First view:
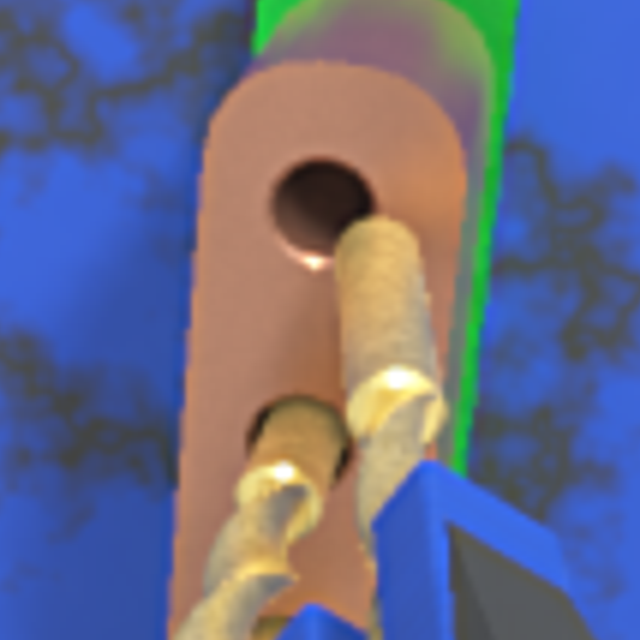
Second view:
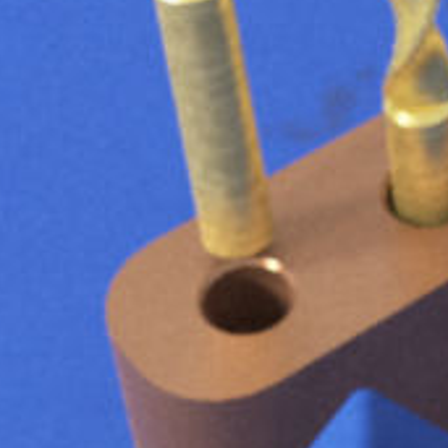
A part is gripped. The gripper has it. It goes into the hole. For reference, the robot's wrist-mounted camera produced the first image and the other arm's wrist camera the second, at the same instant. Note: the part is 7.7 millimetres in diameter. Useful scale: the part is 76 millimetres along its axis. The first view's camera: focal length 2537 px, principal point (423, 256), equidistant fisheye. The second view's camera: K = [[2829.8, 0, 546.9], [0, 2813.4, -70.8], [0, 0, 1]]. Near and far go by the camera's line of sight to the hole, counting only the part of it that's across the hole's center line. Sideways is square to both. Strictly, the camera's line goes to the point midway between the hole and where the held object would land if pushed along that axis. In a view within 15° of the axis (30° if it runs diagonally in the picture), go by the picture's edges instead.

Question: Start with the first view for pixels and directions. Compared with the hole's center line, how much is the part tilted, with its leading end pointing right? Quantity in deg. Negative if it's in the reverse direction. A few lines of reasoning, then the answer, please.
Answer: Leading end at (377, 254)
30 mm back along its center line: (394, 396)
If it were straight, that would be at (333, 367)
The difference has a component of 67.9 px right
At about 12.45 px/mm, that's 67.9 / 12.45 = 5.5 mm
Its tail end leans asin(5.5 / 30) = 11° that way, so its leading end points left
Answer: -11
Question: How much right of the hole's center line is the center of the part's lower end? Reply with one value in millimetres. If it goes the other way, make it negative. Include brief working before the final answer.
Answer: Leading end at (377, 254), hole at (322, 211)
Gap along the axis ≈ 1.9 mm
Pushed straight in, it lands at (379, 248)
Its miss has a component of 67.2 px right
Scale that way ≈ 10.88 px/mm
Offset = 67.2 / 10.88 = 6.2 mm
Answer: 6.2
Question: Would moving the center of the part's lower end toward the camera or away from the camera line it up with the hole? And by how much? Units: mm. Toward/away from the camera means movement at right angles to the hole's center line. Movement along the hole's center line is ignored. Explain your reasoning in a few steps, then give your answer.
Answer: The first view: leading end at (377, 254), hole at (322, 211)
The second view: leading end at (239, 239), hole at (247, 296)
Let g be the gap along the axis, d the offset away from the first view's camera, and s the offset to the right in the first view
s ≈ 6.2 mm
In the first view it looks 1.4 mm out along the axis: 0.32 g + 0.95 d - 0.04 s = 1.4
In the second view it looks 6.0 mm out along the axis: 0.65 g + 0.11 d + 0.76 s = 6.0
Solving: g = 1.8 mm, d = 1.1 mm
Answer: 1.1 mm toward
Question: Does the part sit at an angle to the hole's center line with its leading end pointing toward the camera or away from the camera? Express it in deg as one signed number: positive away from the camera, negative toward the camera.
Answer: -1
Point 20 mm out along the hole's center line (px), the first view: (289, 279)
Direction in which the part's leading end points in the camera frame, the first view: [-0.06, -0.38, 0.92]
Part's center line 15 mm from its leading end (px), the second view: (218, 127)
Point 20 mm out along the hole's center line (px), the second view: (225, 168)
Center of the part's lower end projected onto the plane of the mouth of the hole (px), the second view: (241, 251)
